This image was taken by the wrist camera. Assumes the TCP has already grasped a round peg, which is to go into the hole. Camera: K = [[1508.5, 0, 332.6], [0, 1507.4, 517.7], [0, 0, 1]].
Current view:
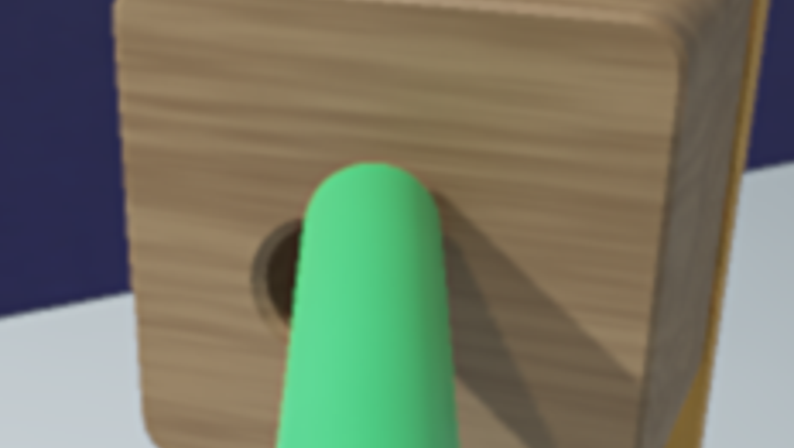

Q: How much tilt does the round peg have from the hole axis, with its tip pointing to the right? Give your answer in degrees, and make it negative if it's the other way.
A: -20.0
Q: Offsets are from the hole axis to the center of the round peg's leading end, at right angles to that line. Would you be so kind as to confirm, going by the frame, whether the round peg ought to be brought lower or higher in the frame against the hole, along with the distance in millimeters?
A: Lower, 9 mm
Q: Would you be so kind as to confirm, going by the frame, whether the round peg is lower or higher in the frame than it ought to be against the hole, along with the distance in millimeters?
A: Higher, 9 mm
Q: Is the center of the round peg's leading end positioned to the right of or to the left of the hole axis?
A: right
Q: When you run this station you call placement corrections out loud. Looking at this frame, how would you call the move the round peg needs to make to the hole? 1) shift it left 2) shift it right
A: 1
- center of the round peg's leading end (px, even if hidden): (372, 224)
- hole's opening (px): (320, 291)
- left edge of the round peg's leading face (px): (320, 223)
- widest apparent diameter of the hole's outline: 129 px
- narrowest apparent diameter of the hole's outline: 110 px
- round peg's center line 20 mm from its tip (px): (371, 312)
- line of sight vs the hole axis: 30.9°
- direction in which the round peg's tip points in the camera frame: [0.03, -0.52, 0.85]
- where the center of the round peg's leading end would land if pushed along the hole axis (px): (382, 214)
